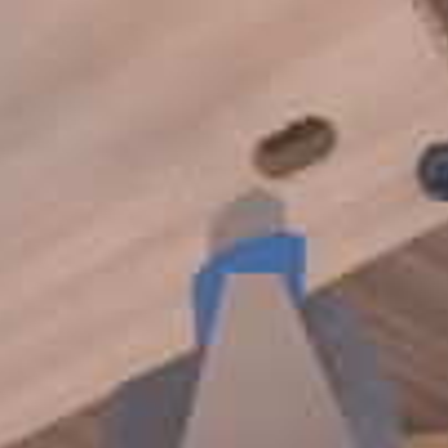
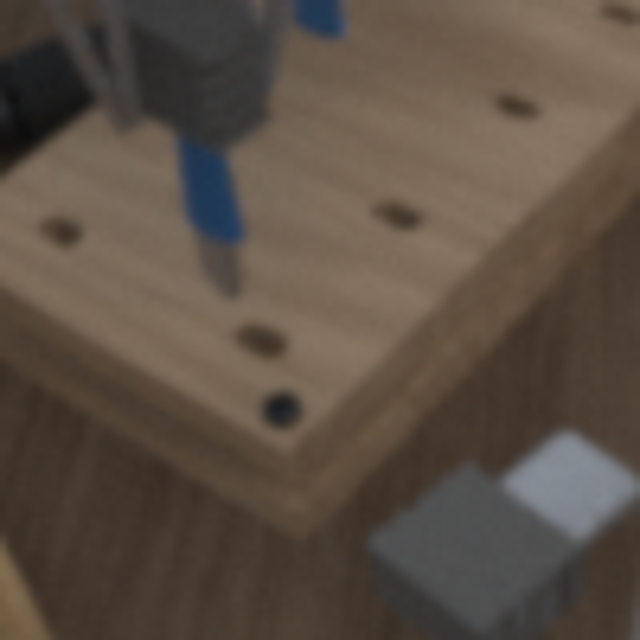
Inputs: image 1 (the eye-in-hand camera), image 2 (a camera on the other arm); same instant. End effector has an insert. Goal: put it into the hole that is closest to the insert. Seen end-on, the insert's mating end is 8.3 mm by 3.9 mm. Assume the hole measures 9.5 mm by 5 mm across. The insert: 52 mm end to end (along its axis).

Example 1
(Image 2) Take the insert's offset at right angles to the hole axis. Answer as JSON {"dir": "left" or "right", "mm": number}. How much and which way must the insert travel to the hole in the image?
{"dir": "right", "mm": 4}
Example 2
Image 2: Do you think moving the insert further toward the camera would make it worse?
No
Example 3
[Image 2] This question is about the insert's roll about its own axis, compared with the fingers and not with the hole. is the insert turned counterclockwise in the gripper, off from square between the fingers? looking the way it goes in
yes
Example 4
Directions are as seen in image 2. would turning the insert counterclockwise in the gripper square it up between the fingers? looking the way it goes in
no
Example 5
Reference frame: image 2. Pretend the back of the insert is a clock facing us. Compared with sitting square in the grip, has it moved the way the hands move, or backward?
It has moved backward, 30°.
